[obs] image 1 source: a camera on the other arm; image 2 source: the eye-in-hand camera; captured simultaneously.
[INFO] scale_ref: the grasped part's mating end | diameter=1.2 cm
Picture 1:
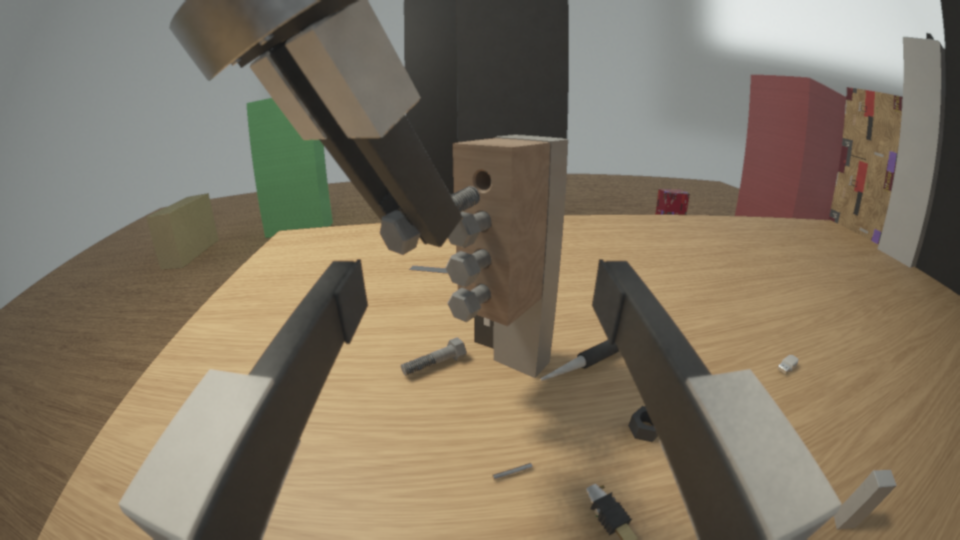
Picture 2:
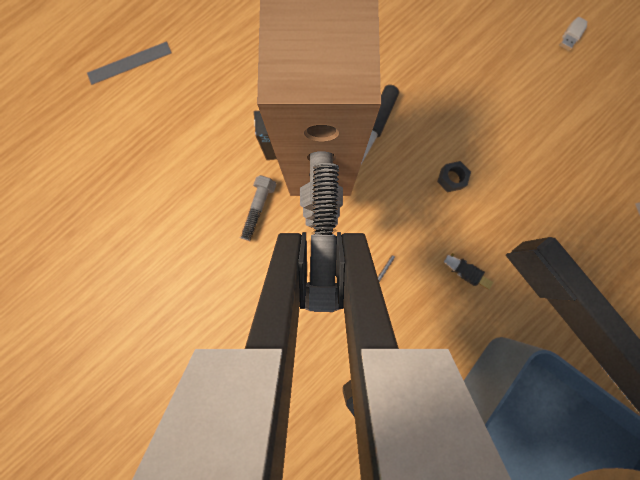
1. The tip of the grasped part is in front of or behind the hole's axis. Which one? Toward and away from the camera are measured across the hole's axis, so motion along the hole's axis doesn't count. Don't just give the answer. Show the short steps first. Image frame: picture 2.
Picture 2: tip at (326, 165), hole at (321, 133)
Picture 1: tip at (472, 195), hole at (482, 181)
Let g be the gap along the axis, d the offset away from picture 2's camera, and s the offset to the right in picture 2
s ≈ 2.0 mm
In picture 2 it looks 13.7 mm out along the axis: 0.9 g + 0.45 d = 13.7
In picture 1 it looks 6.8 mm across the axis (down is positive): 0.95 d + 0.3 s = 6.8
Solving: g = 12.0 mm, d = 6.5 mm
Answer: Behind

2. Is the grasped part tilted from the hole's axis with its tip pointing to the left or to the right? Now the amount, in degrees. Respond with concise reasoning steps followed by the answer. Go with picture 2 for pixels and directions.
Tip at (326, 165)
50 mm back along its center line: (322, 278)
If it were straight, that would be at (326, 278)
The difference has a component of 3.8 px to the left
At about 2.3 px/mm, that's 3.8 / 2.3 = 1.7 mm
Its back end leans asin(1.7 / 50) = 2° that way, so its tip points to the right
Answer: 2° right

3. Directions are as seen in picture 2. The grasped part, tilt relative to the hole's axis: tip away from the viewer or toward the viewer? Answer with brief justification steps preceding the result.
If it were straight, the grasped part would be seen about 69° from end-on
It's seen about 77° from end-on
Its back end leans 77 - 69 = 8° away from the viewer, so its tip points toward the viewer
Answer: Toward

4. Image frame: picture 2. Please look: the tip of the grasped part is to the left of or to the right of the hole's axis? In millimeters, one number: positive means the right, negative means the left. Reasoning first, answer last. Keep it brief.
Tip at (326, 165), hole at (321, 133)
Gap along the axis ≈ 12.0 mm
Pushed straight in, it lands at (326, 140)
Its miss has a component of 4.6 px to the right
Scale that way ≈ 2.27 px/mm
Offset = 4.6 / 2.27 = 2.0 mm
Answer: 2.0

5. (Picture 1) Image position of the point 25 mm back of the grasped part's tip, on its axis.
(444, 209)

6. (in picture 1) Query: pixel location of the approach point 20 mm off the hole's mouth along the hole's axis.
(461, 186)

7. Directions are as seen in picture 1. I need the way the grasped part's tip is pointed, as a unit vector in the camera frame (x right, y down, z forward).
[0.62, -0.45, 0.64]

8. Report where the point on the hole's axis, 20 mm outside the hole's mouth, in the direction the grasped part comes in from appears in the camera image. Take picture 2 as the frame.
(321, 178)

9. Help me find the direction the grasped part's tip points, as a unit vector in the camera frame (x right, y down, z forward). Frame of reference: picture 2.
[0.03, -1.00, 0.00]

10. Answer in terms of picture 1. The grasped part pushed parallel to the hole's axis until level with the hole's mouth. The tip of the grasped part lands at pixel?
(484, 191)

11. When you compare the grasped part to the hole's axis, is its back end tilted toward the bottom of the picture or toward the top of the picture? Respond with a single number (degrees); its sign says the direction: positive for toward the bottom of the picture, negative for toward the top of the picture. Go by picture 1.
7

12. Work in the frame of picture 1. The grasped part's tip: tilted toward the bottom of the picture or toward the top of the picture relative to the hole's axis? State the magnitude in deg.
7° up
